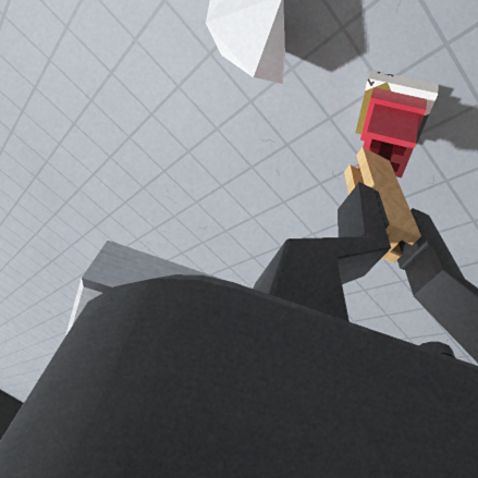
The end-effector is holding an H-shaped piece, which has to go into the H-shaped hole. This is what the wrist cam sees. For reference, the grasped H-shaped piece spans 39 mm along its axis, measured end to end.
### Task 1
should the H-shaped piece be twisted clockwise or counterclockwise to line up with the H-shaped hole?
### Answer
counterclockwise
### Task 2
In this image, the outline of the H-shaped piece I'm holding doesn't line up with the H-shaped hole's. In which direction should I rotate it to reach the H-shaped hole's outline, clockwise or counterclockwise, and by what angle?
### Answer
Counterclockwise, 23°.
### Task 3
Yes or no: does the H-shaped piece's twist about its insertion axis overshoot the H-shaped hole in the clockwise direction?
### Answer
Yes
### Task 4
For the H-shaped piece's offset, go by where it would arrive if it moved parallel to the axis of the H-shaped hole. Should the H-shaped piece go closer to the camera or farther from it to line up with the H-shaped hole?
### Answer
Closer
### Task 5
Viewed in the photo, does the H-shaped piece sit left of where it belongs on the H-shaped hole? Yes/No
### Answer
Yes
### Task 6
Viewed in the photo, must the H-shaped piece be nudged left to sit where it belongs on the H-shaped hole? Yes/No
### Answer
No
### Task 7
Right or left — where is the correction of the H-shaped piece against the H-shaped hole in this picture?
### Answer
Right
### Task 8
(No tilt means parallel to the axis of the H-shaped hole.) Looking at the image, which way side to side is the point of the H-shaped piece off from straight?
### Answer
Left
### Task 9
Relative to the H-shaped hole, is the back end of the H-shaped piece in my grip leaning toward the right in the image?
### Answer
Yes
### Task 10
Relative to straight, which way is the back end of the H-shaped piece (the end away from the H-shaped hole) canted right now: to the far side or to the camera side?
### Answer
Camera side
